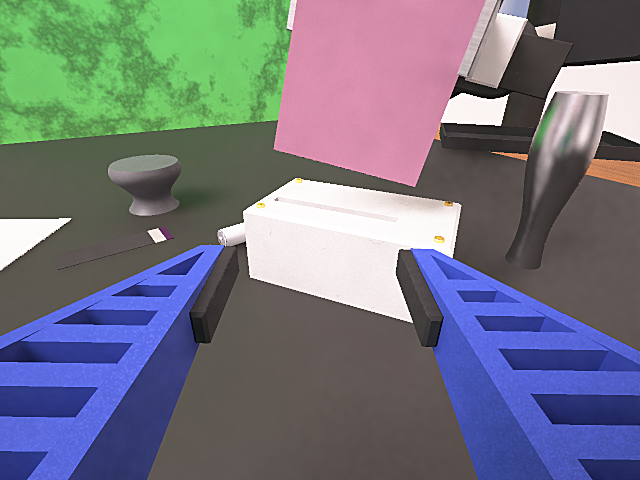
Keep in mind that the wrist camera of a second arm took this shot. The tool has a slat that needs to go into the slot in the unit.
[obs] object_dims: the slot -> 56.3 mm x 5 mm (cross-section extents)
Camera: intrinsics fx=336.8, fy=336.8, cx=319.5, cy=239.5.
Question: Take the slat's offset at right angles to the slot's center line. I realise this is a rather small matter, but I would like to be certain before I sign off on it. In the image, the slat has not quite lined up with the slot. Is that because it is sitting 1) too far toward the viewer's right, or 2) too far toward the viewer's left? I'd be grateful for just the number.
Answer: 1
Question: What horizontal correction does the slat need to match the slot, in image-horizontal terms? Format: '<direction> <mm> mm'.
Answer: left 4 mm
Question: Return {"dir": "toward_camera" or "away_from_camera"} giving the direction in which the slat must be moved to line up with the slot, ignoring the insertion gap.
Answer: {"dir": "away_from_camera"}
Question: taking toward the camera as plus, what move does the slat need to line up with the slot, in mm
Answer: -6 mm
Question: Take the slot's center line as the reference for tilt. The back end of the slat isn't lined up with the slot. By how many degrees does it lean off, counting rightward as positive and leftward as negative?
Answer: +12°
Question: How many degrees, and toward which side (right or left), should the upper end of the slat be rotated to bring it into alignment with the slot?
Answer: 12° to the left
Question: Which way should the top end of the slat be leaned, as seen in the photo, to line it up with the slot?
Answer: Left
